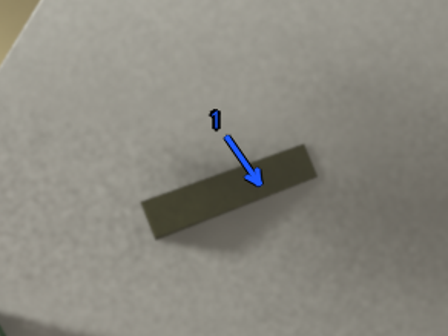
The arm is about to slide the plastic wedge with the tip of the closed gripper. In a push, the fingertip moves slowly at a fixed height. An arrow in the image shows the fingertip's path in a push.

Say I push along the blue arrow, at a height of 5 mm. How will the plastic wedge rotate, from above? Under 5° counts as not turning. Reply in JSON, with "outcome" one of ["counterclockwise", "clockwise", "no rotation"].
{"outcome": "clockwise"}
